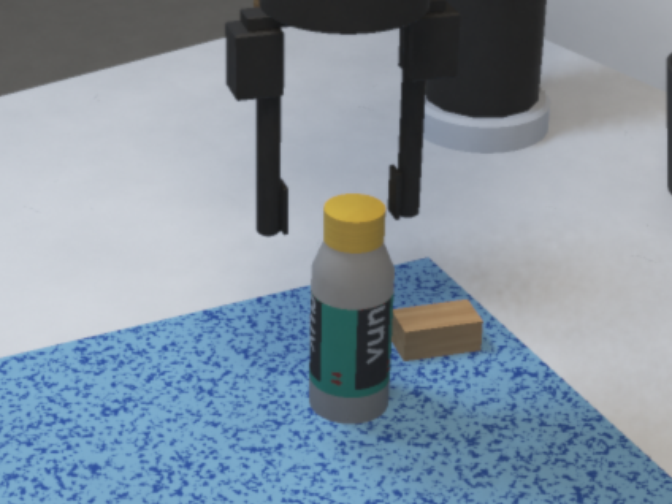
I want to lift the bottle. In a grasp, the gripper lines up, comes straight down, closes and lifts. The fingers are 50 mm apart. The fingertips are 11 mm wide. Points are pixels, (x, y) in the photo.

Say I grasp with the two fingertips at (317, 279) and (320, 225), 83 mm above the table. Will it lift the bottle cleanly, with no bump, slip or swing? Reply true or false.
false
